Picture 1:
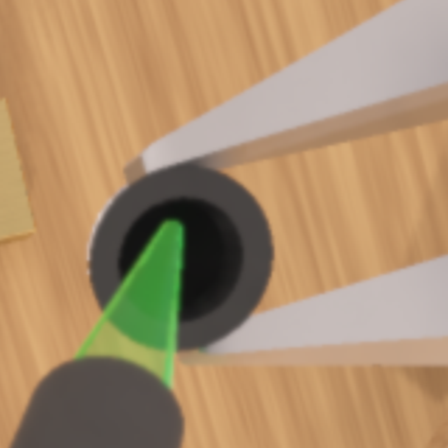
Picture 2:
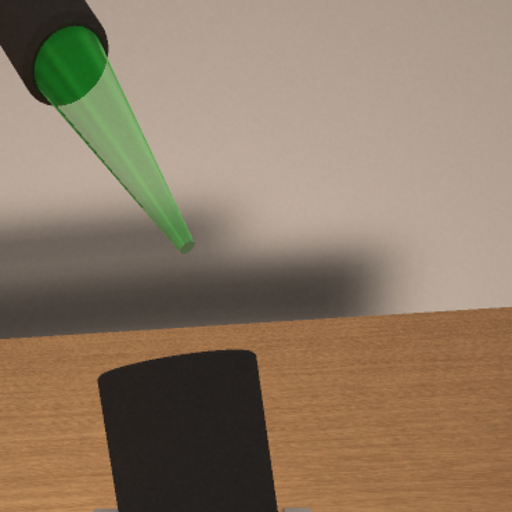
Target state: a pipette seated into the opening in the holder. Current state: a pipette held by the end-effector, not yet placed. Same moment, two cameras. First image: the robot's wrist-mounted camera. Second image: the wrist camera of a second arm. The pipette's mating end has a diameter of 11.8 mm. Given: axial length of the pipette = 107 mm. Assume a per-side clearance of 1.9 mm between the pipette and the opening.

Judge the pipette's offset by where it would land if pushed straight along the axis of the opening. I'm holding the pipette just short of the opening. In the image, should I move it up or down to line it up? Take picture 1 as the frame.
down

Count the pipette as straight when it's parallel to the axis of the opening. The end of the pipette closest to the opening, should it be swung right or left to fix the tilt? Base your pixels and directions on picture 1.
It should be swung left.

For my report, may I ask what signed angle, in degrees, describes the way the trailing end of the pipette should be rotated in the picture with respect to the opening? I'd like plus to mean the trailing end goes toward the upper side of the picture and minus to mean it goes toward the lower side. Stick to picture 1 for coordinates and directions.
+26°

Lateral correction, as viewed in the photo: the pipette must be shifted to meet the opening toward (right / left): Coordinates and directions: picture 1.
Right
